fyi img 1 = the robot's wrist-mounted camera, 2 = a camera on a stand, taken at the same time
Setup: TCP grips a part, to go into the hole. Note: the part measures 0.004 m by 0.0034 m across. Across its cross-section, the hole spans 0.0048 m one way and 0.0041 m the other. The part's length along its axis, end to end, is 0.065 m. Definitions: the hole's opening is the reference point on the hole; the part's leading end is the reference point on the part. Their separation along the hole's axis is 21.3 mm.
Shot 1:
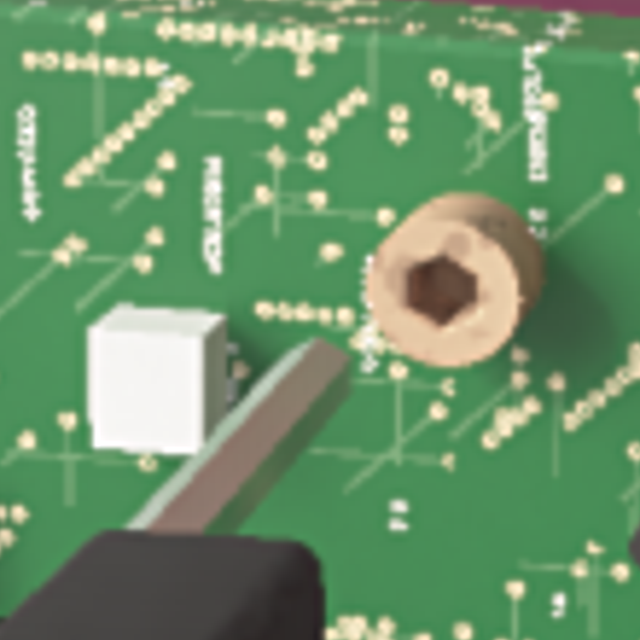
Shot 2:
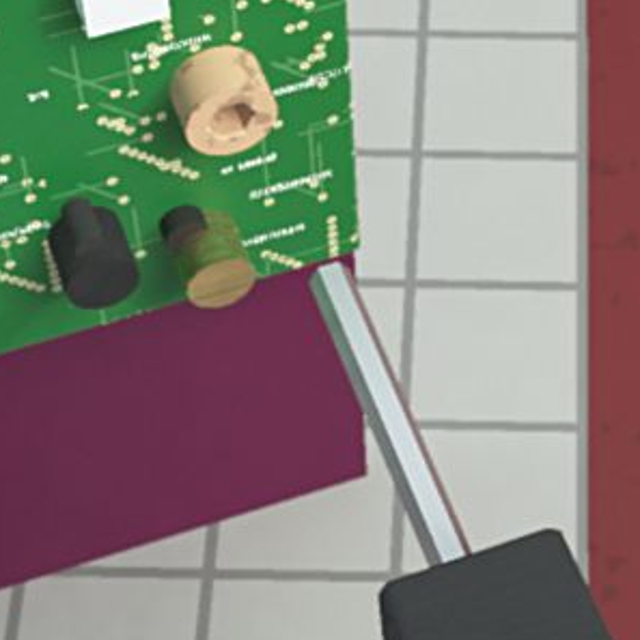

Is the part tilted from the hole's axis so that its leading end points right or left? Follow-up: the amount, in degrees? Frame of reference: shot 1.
2° left

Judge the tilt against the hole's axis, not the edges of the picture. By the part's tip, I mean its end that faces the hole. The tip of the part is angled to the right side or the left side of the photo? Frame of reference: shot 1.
It is angled to the left side.

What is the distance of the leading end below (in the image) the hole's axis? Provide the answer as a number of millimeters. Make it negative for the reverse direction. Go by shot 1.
-2.7

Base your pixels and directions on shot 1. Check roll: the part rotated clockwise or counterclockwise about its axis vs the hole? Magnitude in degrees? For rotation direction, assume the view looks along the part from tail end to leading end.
2° counterclockwise

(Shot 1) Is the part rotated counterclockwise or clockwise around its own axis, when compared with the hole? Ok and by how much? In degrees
2° counterclockwise
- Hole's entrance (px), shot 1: [442, 293]
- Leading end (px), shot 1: [321, 371]
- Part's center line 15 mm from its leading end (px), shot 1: [229, 476]
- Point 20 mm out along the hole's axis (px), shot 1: [332, 409]
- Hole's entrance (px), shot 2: [232, 121]
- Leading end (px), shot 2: [328, 273]
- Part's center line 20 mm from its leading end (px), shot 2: [401, 445]
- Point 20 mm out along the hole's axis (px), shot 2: [296, 272]
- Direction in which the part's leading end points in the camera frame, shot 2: [-0.36, -0.75, 0.56]
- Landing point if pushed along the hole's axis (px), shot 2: [258, 113]
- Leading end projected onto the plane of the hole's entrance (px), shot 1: [440, 251]
